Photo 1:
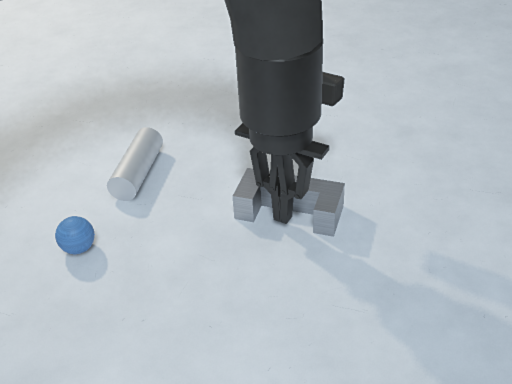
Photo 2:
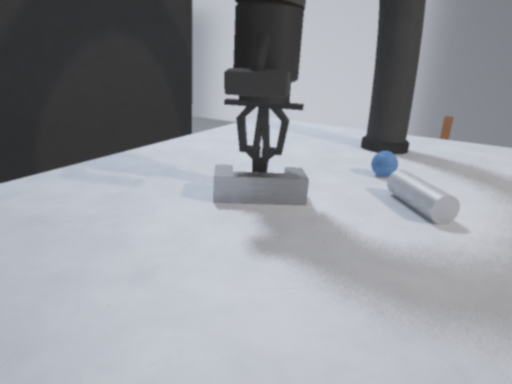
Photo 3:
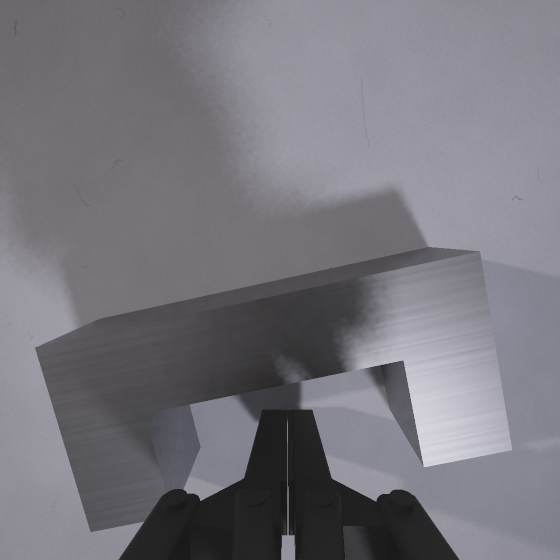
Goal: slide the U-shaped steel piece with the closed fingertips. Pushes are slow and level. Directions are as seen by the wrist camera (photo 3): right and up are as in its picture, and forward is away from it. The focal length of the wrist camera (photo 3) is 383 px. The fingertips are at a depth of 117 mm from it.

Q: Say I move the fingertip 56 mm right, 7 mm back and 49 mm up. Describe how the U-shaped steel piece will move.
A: It slides, and turns counterclockwise by about 25° (seen from above).

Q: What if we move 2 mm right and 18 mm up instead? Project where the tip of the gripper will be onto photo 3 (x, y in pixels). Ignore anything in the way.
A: [293, 372]
